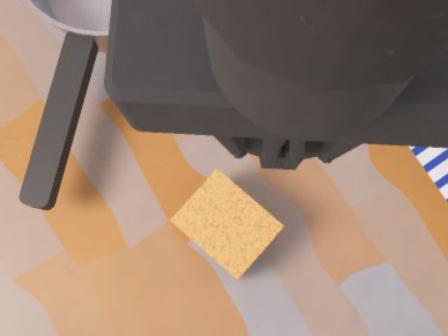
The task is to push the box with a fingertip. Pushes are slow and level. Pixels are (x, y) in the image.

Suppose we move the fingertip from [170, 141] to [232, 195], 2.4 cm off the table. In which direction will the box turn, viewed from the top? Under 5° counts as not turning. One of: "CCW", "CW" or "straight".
CW
